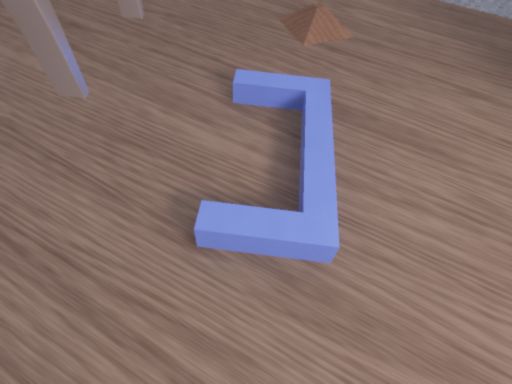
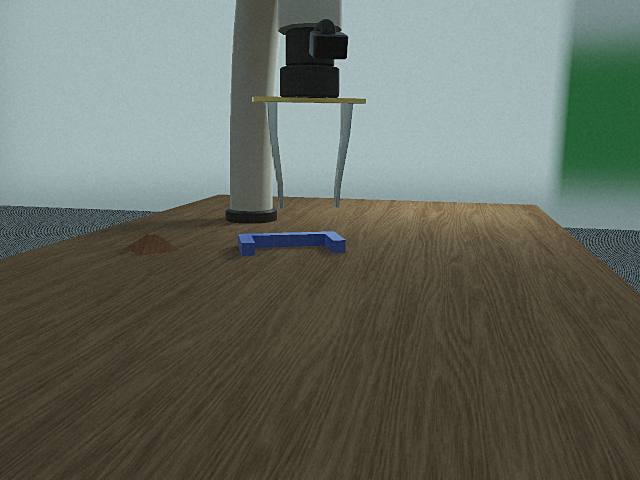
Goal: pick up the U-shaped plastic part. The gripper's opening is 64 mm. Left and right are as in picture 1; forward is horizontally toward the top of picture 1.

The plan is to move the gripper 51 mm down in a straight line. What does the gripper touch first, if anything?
Nothing
